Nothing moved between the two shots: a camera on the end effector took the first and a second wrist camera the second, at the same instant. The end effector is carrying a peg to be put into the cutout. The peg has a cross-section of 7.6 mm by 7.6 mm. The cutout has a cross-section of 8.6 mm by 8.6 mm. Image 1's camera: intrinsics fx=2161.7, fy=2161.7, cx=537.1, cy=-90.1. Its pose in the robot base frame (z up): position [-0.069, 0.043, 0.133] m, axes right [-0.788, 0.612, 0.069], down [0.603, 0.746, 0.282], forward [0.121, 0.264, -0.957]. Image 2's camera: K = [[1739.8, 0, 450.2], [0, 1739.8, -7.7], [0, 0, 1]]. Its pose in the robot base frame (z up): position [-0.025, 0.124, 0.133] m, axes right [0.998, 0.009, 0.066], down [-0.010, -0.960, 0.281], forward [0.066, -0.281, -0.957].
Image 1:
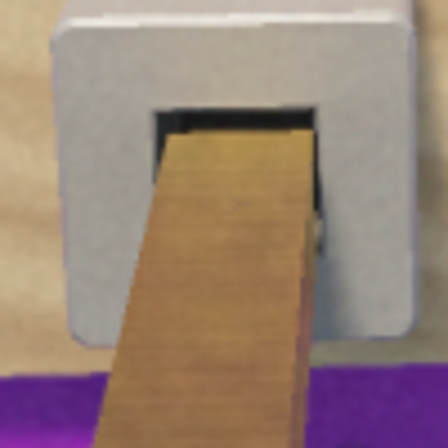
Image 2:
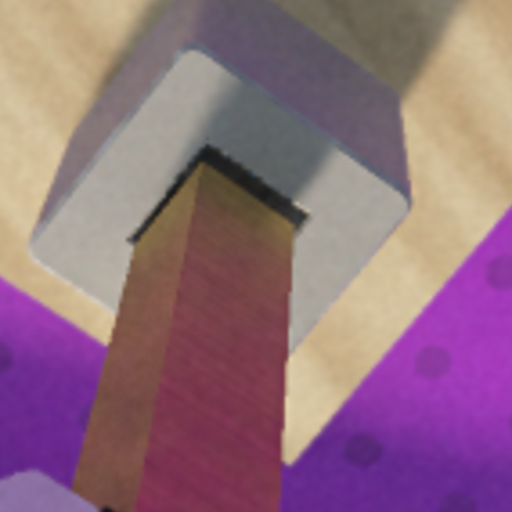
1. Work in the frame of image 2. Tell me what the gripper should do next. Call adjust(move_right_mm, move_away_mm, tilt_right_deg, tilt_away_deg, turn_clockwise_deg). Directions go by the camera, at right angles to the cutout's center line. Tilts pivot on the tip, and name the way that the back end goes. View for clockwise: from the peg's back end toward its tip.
adjust(0.3, 0.2, 0, 0, 0)
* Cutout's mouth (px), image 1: [238, 185]
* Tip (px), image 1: [243, 198]
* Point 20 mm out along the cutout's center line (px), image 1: [210, 363]
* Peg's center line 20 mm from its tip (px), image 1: [216, 381]
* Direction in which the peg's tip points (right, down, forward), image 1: [-0.07, -0.28, 0.96]
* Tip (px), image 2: [214, 235]
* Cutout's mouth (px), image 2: [220, 227]
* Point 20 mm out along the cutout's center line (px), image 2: [199, 373]
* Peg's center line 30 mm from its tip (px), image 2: [175, 483]
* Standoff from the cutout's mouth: 1.7 mm
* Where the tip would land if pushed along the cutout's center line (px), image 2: [216, 225]
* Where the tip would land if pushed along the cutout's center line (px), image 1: [244, 185]
